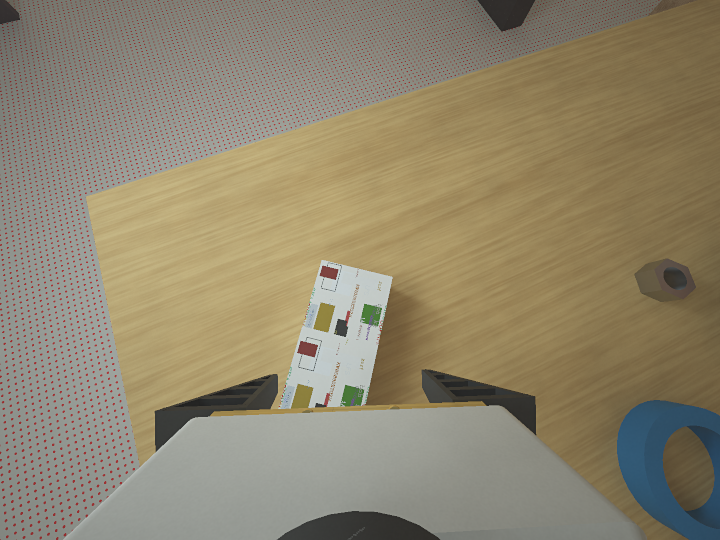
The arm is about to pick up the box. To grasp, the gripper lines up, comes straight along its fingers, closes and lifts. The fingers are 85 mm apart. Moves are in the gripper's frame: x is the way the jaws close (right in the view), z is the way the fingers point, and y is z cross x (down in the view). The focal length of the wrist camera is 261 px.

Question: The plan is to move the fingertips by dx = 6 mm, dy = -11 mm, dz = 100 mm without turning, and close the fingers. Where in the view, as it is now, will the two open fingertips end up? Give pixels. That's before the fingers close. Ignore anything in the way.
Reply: (312, 327) and (399, 324)

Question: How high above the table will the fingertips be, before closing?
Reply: 15 mm

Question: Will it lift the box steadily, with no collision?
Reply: No.

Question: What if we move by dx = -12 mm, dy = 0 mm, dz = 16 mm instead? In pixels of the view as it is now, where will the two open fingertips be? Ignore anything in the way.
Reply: (265, 373) and (397, 369)

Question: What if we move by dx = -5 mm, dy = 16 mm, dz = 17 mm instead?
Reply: (277, 397) and (407, 392)

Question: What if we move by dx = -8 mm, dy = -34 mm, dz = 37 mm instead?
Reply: (280, 315) and (396, 312)

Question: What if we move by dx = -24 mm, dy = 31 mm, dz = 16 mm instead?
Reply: (247, 421) and (379, 416)
